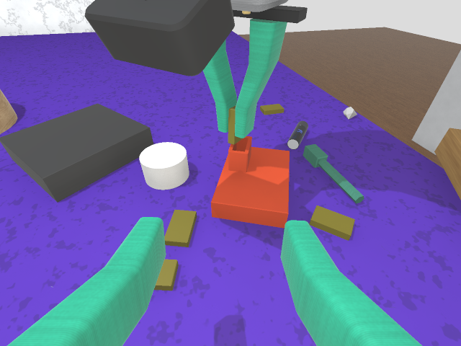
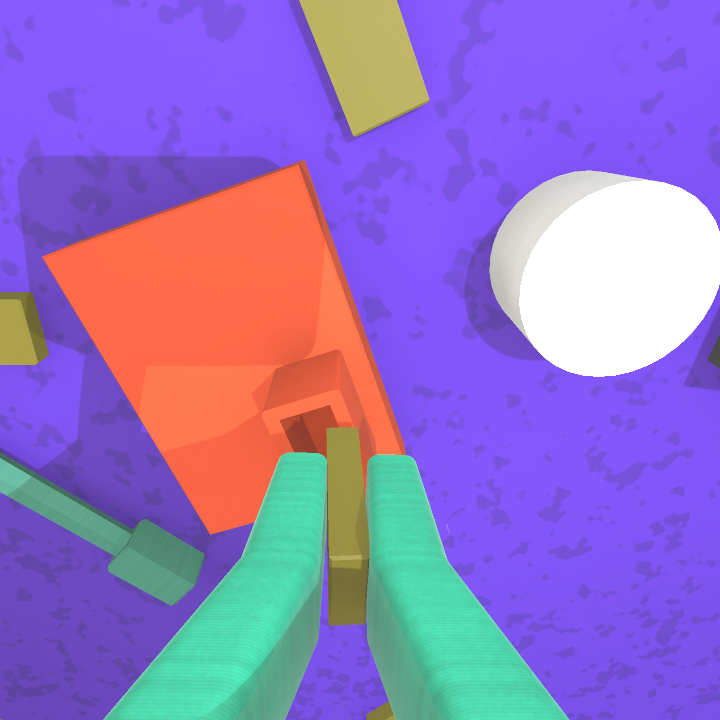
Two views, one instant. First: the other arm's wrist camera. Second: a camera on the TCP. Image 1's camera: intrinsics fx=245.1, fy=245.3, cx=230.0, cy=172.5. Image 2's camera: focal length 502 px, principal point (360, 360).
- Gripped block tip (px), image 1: (236, 140)

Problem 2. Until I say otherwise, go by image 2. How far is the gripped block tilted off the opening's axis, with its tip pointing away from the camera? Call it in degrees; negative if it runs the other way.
-7

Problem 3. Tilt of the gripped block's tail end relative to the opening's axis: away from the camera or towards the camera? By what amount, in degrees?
Away, 7 degrees
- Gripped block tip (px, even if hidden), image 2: (341, 459)
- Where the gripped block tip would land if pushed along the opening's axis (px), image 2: (341, 451)

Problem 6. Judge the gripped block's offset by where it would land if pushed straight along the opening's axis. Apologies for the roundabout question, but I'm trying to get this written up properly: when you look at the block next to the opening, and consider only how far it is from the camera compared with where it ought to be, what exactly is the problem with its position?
It's too close to the camera
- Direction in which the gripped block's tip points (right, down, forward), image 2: [-0.07, -0.53, 0.84]
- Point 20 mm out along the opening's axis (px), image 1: (241, 124)
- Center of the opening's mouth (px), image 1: (240, 143)

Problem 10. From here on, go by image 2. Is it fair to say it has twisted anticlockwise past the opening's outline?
No

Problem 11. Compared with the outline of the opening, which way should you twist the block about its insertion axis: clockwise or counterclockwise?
Twist it counterclockwise.
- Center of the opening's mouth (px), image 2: (323, 455)

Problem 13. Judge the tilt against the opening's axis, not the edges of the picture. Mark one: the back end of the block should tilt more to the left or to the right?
left

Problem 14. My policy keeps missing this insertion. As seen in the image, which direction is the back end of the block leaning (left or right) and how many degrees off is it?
Right, 3 degrees
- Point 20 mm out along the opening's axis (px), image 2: (318, 519)
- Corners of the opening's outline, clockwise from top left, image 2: (279, 420), (329, 404), (364, 489), (317, 502)
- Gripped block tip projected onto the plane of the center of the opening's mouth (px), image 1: (236, 143)
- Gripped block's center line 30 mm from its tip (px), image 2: (348, 585)
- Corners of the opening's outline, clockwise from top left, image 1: (236, 136), (248, 137), (244, 151), (232, 150)

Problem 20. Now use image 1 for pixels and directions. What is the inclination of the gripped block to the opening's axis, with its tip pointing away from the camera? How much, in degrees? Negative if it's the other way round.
-8

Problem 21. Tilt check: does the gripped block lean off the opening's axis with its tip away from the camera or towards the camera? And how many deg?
Towards, 8 degrees
